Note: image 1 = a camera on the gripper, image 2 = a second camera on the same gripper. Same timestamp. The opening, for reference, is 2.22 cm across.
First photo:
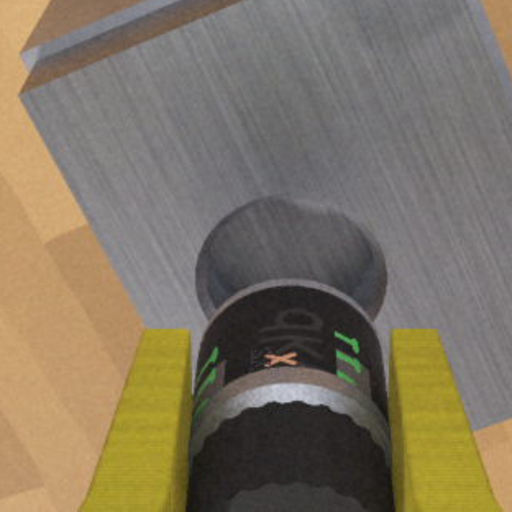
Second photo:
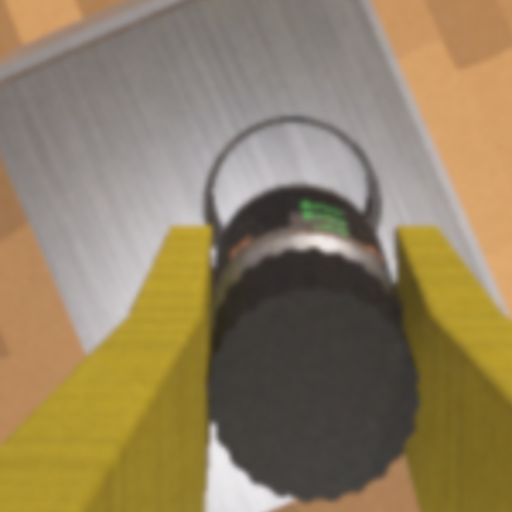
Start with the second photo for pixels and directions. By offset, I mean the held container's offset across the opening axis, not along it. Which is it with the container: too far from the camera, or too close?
Too far from the camera, 1.7 mm.
